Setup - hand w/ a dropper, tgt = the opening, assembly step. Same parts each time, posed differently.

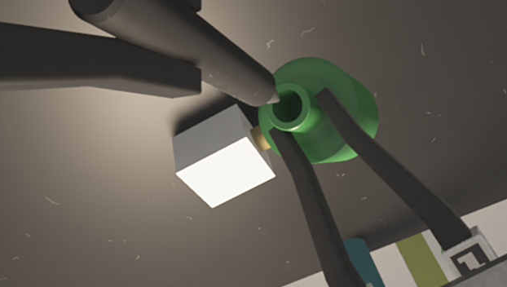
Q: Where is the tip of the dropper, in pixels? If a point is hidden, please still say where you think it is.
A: (277, 99)
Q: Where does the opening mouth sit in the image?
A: (287, 106)
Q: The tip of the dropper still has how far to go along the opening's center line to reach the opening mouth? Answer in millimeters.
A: 10.7 mm

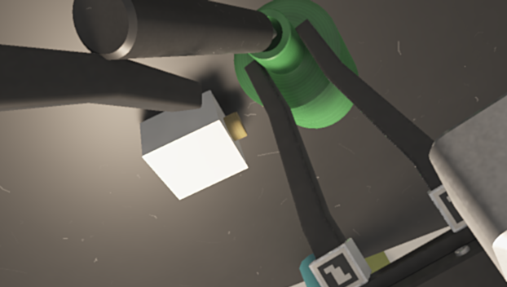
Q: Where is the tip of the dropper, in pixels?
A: (273, 33)
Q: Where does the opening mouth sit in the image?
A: (265, 34)
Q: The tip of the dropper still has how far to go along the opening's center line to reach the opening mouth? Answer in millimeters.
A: 0.5 mm
